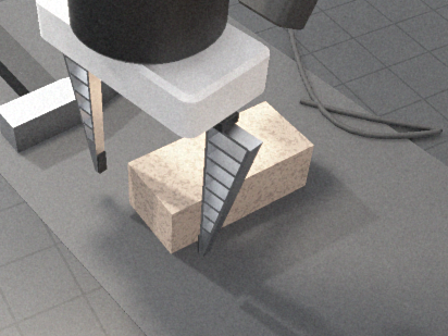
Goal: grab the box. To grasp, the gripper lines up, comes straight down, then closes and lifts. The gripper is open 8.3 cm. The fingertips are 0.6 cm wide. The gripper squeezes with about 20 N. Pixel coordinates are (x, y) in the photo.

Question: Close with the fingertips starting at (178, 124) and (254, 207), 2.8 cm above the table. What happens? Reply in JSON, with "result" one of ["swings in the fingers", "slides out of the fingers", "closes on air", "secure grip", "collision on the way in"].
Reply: {"result": "secure grip"}
